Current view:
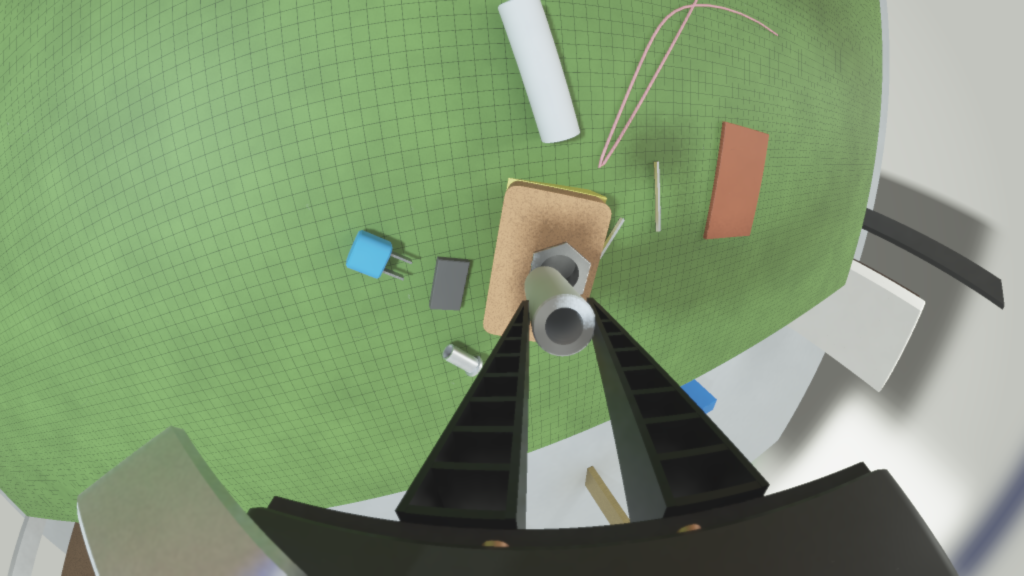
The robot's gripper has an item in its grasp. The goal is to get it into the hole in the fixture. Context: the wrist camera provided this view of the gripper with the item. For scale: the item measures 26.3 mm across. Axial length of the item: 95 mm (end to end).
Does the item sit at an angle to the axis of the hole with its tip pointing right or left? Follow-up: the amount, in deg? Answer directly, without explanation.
5° left

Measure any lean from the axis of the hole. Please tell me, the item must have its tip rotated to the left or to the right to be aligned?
To the right.

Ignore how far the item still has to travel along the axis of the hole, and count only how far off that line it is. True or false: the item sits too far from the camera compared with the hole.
True

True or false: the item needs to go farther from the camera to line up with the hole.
False

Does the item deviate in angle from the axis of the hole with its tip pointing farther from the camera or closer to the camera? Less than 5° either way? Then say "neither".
farther

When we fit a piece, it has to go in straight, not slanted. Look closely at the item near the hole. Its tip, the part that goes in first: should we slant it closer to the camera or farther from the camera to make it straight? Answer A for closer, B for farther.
A

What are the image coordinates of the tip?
(544, 286)

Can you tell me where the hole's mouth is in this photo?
(559, 274)

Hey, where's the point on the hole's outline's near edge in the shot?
(556, 255)

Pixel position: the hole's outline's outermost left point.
(538, 276)

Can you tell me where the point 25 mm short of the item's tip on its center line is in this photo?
(548, 293)

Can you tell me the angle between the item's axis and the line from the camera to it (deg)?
11

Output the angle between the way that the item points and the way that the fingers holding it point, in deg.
12

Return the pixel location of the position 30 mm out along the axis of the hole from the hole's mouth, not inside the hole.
(562, 293)

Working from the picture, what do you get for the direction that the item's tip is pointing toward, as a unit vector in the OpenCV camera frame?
[0.00, -0.17, 0.98]

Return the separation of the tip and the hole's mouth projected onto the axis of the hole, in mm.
3

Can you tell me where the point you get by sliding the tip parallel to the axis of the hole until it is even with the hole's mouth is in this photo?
(544, 284)

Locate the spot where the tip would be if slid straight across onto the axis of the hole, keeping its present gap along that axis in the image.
(559, 276)

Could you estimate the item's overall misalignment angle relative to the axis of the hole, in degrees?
14
